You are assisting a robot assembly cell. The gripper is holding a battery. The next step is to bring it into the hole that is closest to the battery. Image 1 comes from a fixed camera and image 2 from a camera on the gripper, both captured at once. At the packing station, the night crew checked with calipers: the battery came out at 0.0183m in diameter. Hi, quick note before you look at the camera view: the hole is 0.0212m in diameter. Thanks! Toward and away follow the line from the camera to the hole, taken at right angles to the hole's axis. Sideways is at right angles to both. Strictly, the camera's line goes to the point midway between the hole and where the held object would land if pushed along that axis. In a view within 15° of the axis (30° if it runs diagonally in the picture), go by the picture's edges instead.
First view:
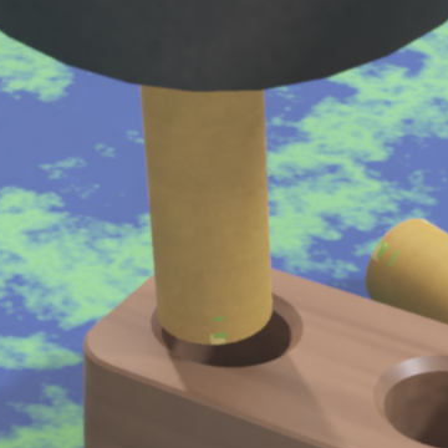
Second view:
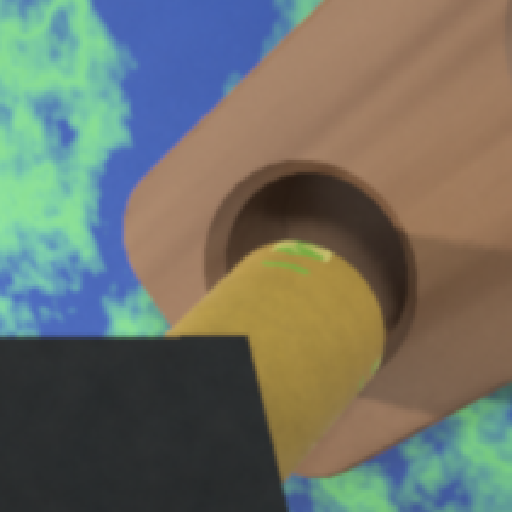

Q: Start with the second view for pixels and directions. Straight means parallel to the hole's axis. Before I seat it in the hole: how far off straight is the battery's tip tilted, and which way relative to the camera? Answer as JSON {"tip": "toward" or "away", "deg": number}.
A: {"tip": "toward", "deg": 3}
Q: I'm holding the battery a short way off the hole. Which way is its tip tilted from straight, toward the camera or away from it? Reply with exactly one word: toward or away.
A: toward
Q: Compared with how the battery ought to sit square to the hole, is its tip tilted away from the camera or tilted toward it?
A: Toward it
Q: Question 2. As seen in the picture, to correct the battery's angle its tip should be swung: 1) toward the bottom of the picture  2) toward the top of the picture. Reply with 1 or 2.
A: 1
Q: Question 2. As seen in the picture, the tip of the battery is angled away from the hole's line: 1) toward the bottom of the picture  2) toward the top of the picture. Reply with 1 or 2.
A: 2
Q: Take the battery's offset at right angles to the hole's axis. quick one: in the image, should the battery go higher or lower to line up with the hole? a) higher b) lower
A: a
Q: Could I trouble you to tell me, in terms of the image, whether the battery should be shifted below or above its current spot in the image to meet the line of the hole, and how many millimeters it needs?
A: Above, 3 mm
